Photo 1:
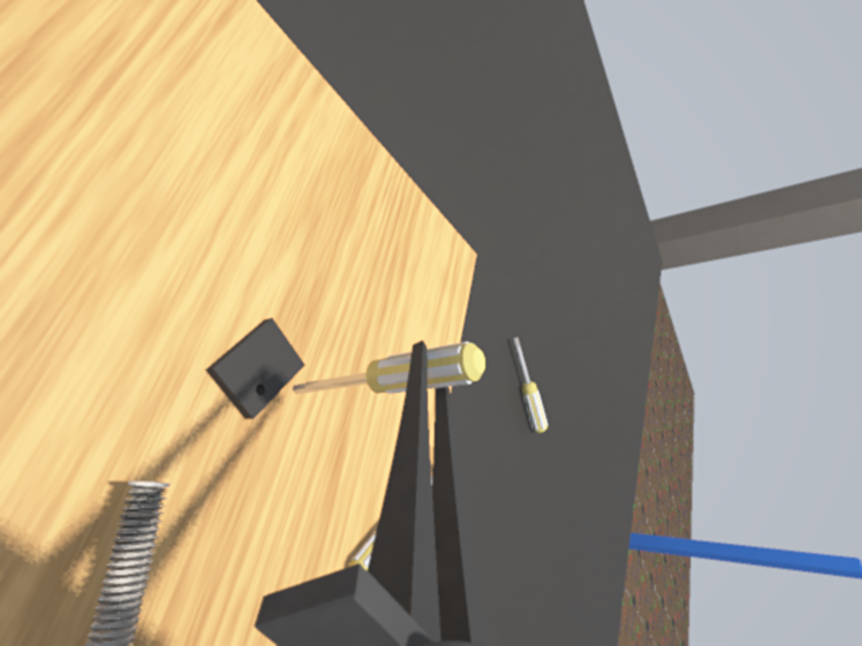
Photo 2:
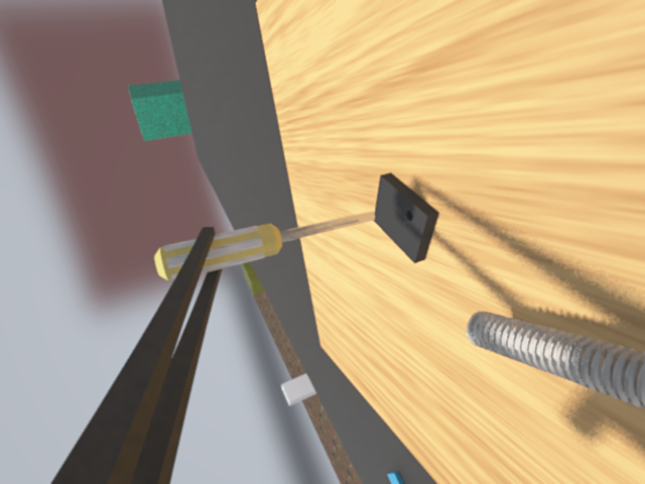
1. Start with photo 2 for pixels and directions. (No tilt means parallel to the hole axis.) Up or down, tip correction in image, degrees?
Up 3°
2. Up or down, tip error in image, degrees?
Down 3°
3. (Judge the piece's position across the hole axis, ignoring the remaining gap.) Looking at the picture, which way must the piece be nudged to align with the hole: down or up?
Down
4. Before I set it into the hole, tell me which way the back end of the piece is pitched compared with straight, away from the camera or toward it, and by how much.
Away from the camera by 3°
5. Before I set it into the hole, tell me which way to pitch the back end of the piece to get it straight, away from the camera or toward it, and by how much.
Toward the camera by 3°
